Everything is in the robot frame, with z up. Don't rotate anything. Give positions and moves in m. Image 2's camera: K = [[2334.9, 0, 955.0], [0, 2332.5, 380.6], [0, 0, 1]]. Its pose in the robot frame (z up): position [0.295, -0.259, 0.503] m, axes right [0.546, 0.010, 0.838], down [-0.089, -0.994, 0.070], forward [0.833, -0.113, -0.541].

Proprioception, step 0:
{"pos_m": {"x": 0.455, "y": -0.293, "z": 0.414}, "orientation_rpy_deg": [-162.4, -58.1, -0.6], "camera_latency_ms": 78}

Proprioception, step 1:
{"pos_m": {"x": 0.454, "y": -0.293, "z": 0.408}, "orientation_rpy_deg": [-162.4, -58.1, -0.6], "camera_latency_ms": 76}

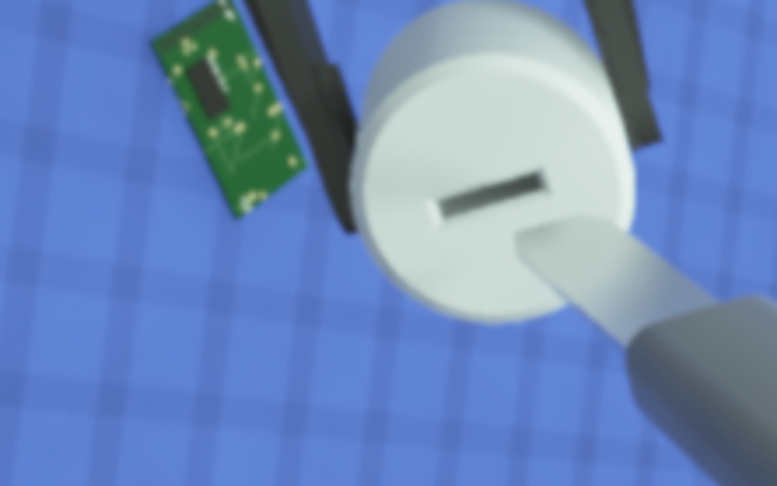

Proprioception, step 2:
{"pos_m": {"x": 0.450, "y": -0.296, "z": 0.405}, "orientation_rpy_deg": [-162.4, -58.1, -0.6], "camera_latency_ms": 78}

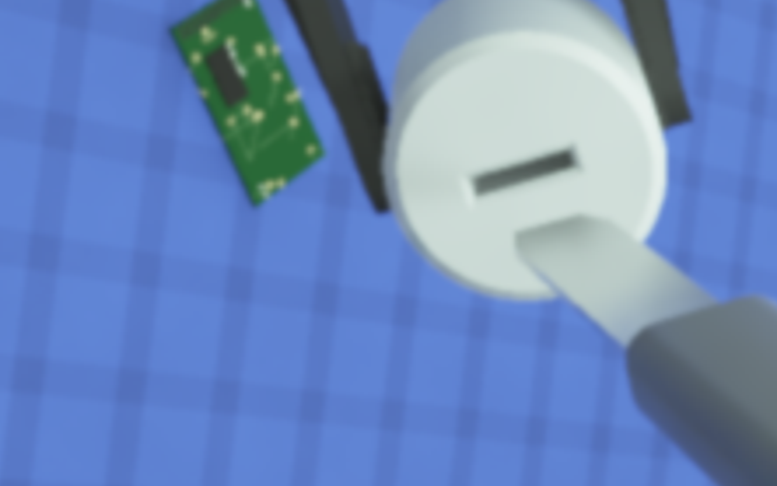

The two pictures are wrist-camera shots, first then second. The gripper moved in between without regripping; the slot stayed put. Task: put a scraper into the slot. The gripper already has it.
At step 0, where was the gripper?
{"x": 0.455, "y": -0.293, "z": 0.414}
